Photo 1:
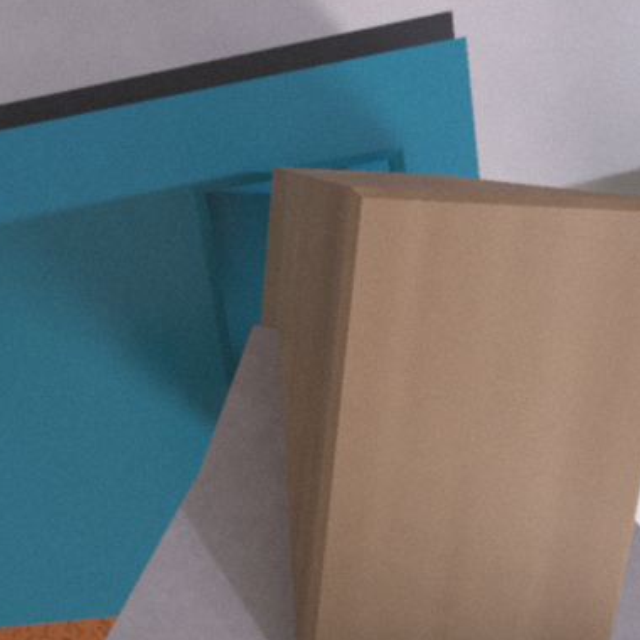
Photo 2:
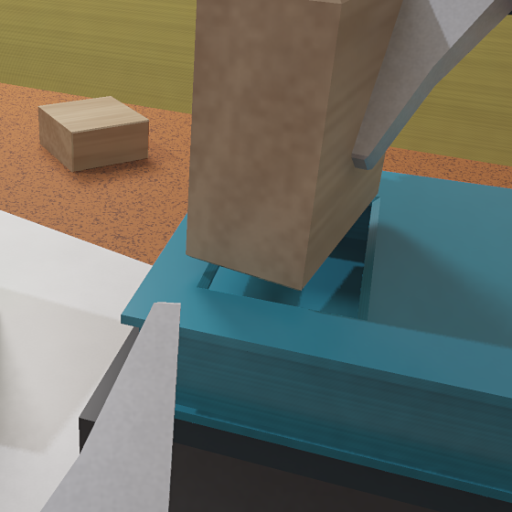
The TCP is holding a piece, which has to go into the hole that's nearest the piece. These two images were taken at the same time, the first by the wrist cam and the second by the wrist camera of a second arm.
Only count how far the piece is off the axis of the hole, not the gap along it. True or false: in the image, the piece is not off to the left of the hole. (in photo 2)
False

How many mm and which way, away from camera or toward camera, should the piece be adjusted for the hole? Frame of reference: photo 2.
3 mm away from the camera.

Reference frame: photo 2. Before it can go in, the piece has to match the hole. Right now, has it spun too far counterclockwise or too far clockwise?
clockwise
